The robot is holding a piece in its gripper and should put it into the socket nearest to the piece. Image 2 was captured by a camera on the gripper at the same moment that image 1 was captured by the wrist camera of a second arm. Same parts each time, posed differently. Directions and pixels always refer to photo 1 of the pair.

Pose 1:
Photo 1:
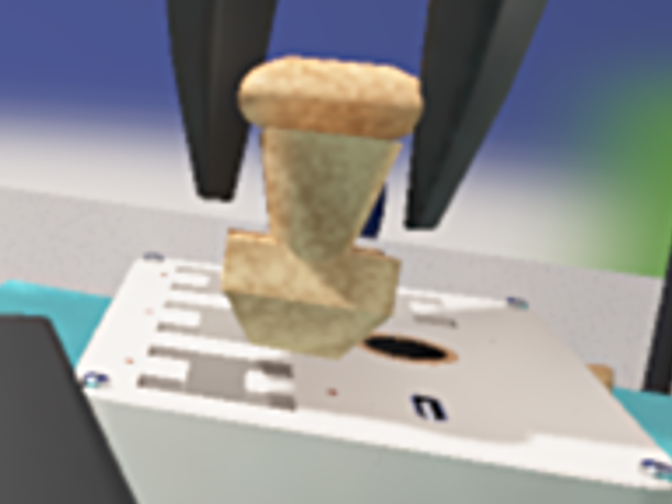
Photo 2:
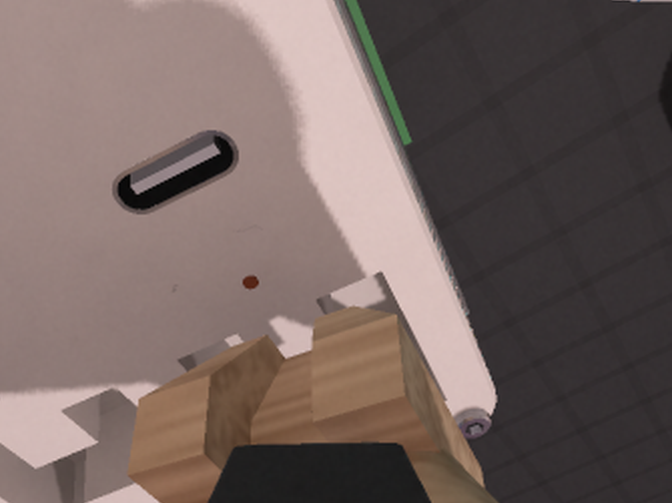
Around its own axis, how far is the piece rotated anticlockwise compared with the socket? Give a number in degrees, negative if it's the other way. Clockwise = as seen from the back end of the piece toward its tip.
+1.4
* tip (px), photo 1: [291, 346]
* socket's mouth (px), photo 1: [216, 375]

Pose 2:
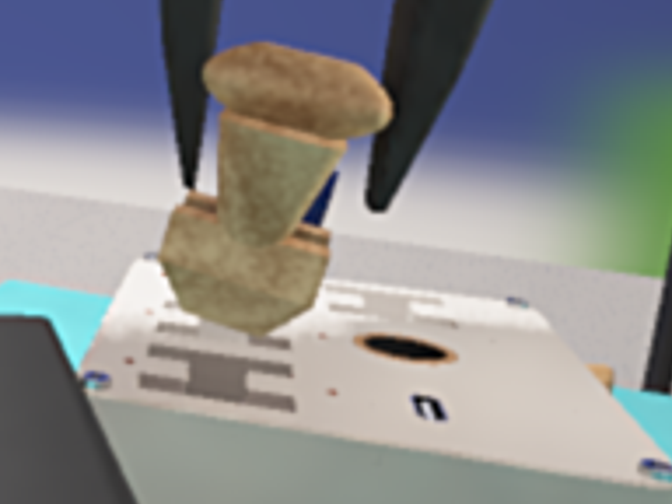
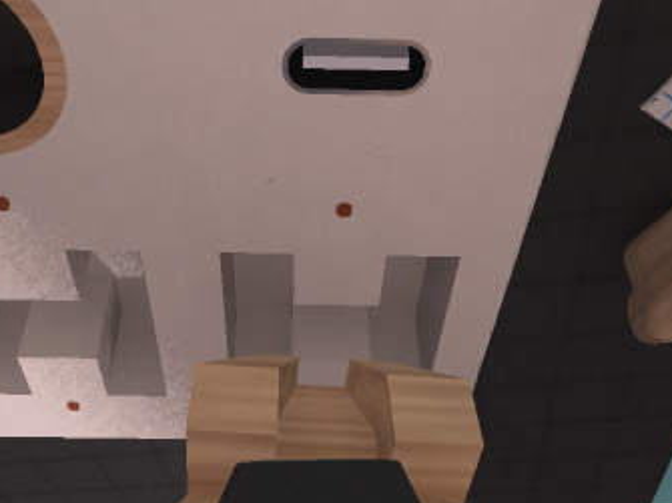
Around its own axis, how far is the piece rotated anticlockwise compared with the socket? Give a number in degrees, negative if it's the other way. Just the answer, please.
-3.2
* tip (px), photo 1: [224, 315]
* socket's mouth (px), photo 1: [216, 375]
